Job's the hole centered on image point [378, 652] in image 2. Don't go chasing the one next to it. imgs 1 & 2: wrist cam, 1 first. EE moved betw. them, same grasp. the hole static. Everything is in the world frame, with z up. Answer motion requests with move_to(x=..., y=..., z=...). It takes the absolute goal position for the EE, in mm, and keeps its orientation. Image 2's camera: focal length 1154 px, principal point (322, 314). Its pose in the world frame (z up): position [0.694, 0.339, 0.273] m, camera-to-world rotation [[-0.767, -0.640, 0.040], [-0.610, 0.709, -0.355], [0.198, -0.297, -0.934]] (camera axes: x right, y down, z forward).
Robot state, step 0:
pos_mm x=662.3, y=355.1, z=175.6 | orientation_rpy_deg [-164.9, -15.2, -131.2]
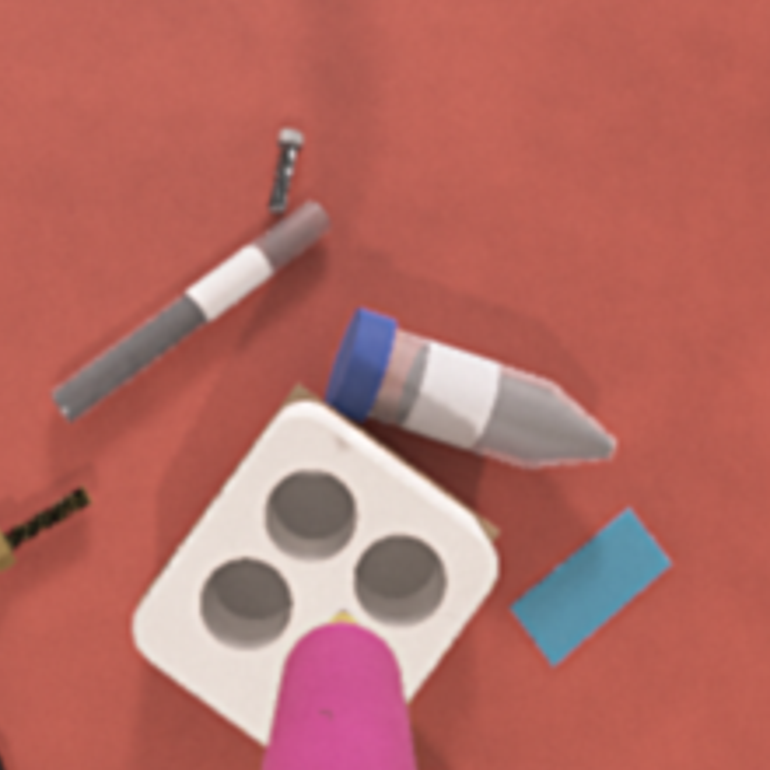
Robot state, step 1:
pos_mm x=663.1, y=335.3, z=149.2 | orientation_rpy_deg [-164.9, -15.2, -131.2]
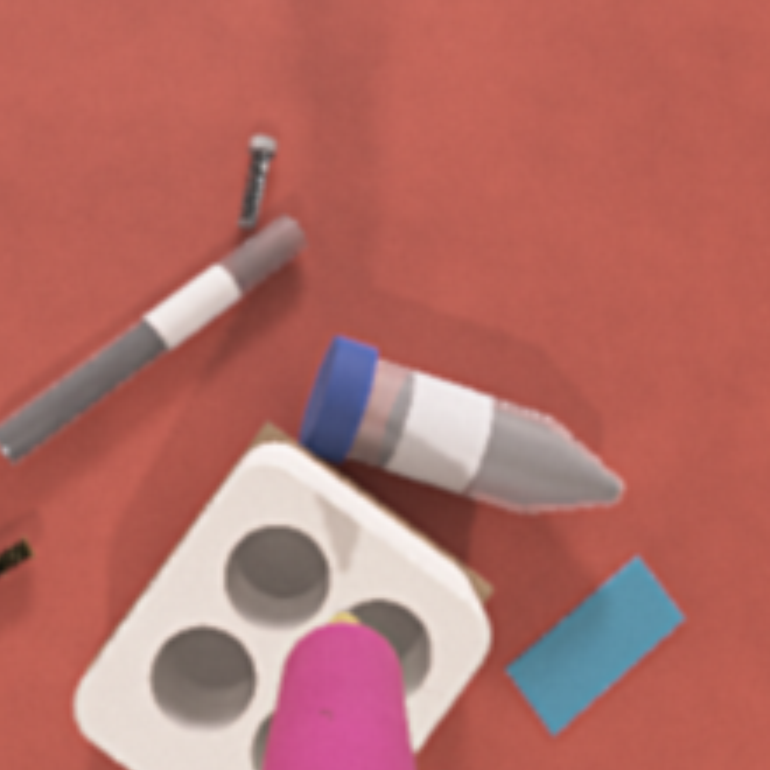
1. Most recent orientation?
[-164.9, -15.2, -131.2]
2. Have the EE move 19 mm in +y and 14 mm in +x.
move_to(x=677.1, y=354.3, z=149.2)
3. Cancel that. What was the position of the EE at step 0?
x=662.3, y=355.1, z=175.6
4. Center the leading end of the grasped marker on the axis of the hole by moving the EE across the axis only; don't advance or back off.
move_to(x=651.3, y=338.4, z=147.7)
